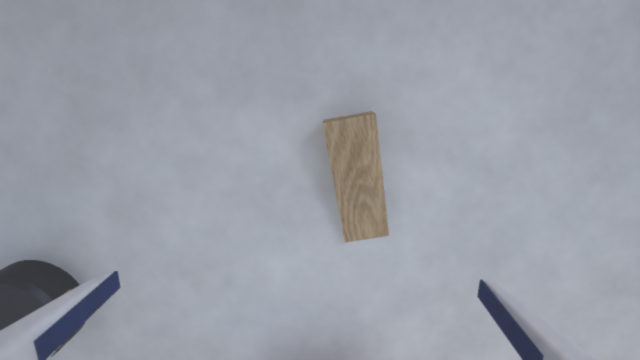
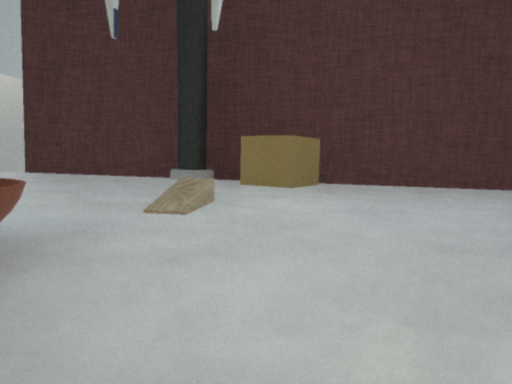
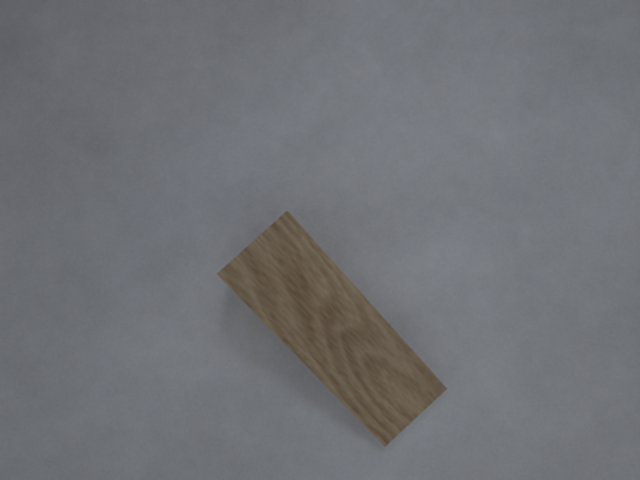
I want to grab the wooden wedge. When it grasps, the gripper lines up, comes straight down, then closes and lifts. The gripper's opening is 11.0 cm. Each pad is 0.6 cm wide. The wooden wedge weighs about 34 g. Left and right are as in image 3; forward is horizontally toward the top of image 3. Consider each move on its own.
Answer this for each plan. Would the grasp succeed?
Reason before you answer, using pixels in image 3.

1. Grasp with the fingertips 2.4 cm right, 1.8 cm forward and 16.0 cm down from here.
Open fingertips: [199, 370] and [419, 237]
Their height above the table: 1.2 cm
Way in: clear.
The fingers overlap it by 0.8 cm from their tips.
Width at the pads: 3.8 cm
Once gripped, the pads press on it about 10° from head-on.
Weight: about 34 g
Center of mass: [316, 308], 0.4 cm horizontally from the middle of where it's gripped
The pads can hold that.
Answer: Yes.

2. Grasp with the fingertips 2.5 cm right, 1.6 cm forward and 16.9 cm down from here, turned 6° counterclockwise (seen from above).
Open fingertips: [217, 381] and [409, 232]
Their height above the table: 0.2 cm
Way in: clear.
The fingers overlap it by 1.6 cm from their tips.
Width at the pads: 3.7 cm
Once gripped, the pads press on it about 5° from head-on.
Weight: about 34 g
Center of mass: [316, 308], 0.1 cm horizontally from the middle of where it's gripped
The pads can hold that.
Answer: Yes.

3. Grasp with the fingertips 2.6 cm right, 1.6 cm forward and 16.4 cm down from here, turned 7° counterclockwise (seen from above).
Open fingertips: [216, 387] and [412, 229]
Their height above the table: 0.8 cm
Way in: clear.
The fingers overlap it by 1.1 cm from their tips.
Width at the pads: 3.7 cm
Once gripped, the pads press on it head-on.
Weight: about 34 g
Center of mass: [316, 308], 0.1 cm horizontally from the middle of where it's gripped
The pads can hold that.
Answer: Yes.

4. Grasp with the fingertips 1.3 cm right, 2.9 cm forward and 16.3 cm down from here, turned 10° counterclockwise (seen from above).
Open fingertips: [189, 360] and [379, 194]
Their height above the table: 0.9 cm
Way in: clear.
The fingers overlap it by 1.4 cm from their tips.
Width at the pads: 3.7 cm
Once gripped, the pads press on it head-on.
Weight: about 34 g
Center of mass: [316, 308], 1.9 cm horizontally from the middle of where it's gripped
The pads can hold that.
Answer: Yes.

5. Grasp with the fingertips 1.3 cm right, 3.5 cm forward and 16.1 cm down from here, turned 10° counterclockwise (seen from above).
Open fingertips: [189, 348] and [380, 182]
Their height above the table: 1.1 cm
Way in: clear.
The fingers overlap it by 1.3 cm from their tips.
Width at the pads: 3.7 cm
Once gripped, the pads press on it head-on.
Weight: about 34 g
Center of mass: [316, 308], 2.4 cm horizontally from the middle of where it's gripped
The pads can hold that.
Answer: Yes.
